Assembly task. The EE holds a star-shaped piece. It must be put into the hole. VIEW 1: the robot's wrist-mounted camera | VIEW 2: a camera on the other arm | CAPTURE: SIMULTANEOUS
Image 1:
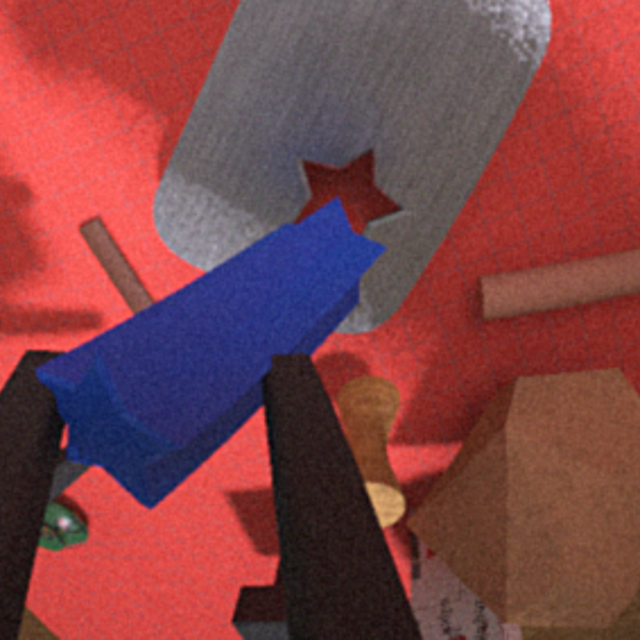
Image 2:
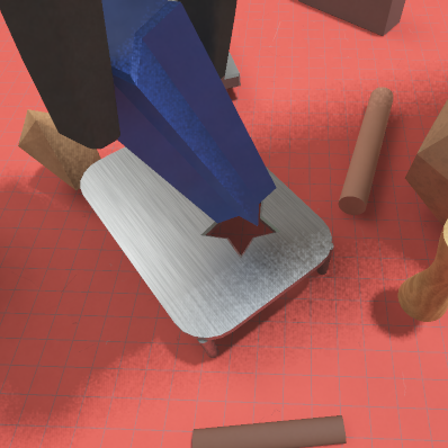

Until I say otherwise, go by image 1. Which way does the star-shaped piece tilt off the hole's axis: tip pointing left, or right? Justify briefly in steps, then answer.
Tip at [333, 251]
50 mm back along its center line: [210, 352]
If it were straight, that would be at [318, 388]
The difference has a component of 112.8 px left
At about 6.39 px/mm, that's 112.8 / 6.39 = 17.7 mm
Its back end leans asin(17.7 / 50) = 21° that way, so its tip points right
=> right
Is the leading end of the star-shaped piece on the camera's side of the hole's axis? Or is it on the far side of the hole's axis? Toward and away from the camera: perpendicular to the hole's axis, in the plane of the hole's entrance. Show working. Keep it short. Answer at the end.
Image 1: tip at [333, 251], hole at [344, 202]
Image 2: tip at [242, 197], hole at [240, 222]
Let g be the gap along the axis, d the offset away from image 1's camera, and s the offset to the right in image 1
s ≈ -1.8 mm
In image 1 it looks 11.1 mm out along the axis: 0.36 g + 0.93 d + 0.01 s = 11.1
In image 2 it looks 9.0 mm out along the axis: 0.59 g - 0.48 d + 0.65 s = 9.0
Solving: g = 20.5 mm, d = 4.0 mm
=> far side
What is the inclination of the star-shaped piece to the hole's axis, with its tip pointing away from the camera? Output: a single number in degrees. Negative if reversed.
3
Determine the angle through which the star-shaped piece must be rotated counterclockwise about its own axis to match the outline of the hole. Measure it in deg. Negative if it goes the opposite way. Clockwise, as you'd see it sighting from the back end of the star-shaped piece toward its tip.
-23
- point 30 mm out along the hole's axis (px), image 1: [341, 254]
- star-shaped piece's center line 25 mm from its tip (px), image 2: [217, 166]
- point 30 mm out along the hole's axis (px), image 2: [232, 172]
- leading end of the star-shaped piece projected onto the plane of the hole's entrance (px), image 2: [246, 229]
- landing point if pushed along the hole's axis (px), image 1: [336, 216]
